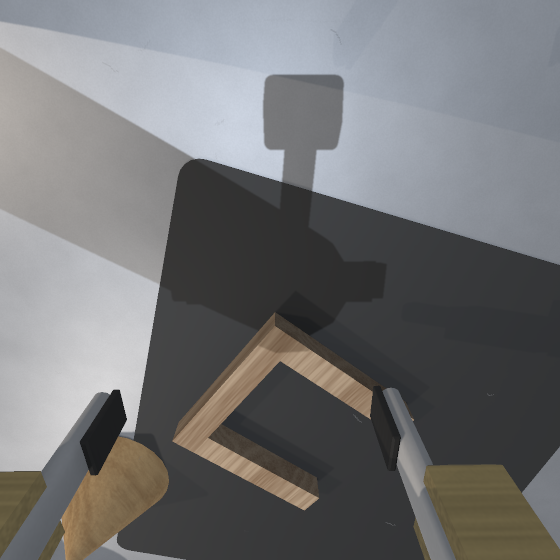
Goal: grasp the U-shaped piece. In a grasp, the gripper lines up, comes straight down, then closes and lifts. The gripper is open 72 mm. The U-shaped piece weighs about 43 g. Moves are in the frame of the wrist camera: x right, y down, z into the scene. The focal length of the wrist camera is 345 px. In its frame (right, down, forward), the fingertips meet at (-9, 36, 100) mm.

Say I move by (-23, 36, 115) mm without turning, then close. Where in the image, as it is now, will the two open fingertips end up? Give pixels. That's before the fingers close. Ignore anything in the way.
(169, 396) and (285, 394)

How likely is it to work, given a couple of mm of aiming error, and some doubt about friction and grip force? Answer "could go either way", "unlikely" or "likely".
likely

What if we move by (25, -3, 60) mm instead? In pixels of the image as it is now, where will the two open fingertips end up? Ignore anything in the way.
(236, 351) and (390, 349)

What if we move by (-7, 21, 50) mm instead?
(160, 412) and (325, 409)

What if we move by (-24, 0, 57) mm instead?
(126, 359) and (284, 357)

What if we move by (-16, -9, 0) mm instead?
(69, 372) and (316, 368)
